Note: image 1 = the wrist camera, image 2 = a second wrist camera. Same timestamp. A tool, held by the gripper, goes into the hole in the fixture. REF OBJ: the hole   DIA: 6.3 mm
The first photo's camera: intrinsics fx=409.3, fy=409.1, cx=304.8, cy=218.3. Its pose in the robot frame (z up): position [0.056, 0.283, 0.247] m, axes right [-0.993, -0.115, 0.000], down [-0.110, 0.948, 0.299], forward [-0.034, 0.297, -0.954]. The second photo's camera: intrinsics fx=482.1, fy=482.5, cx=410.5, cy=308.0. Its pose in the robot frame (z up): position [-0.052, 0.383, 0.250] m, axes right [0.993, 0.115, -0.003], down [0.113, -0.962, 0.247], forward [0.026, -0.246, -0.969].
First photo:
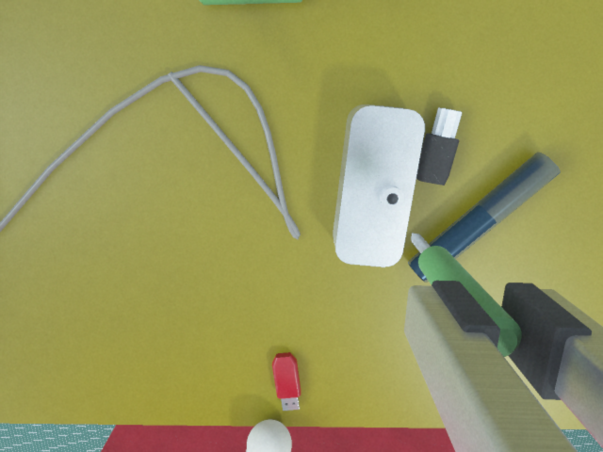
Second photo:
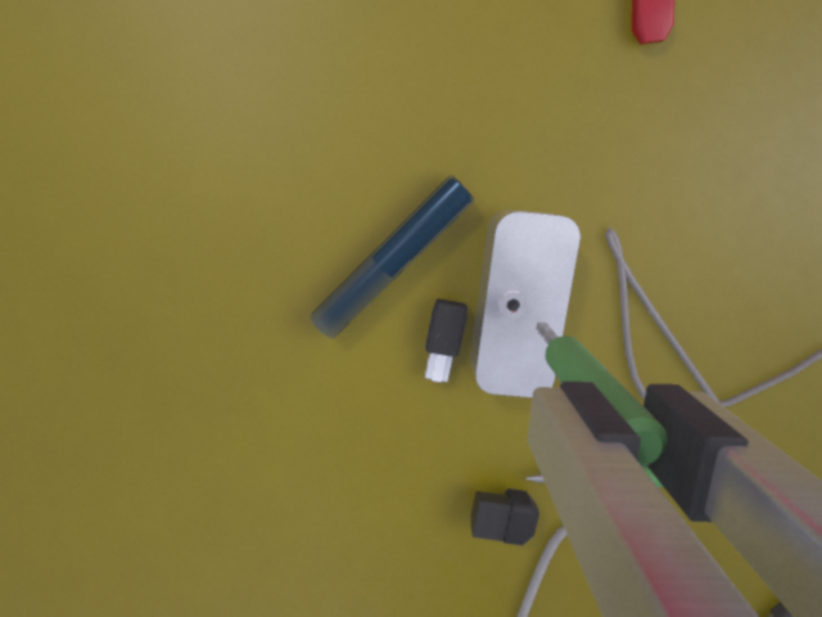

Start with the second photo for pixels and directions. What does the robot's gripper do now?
Move the tool 0.45 cm down in the image. Then guide it straight in.
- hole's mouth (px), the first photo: [392, 199]
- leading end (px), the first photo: [412, 233]
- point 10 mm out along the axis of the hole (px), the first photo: [396, 203]
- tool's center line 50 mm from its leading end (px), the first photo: [450, 280]
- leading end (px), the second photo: [537, 322]
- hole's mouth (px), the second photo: [513, 305]
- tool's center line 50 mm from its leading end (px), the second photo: [583, 376]
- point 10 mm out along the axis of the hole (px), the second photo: [517, 311]
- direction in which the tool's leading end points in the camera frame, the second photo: [0.00, -0.27, 0.96]
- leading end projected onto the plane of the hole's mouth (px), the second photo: [513, 296]
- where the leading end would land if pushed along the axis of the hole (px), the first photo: [392, 206]
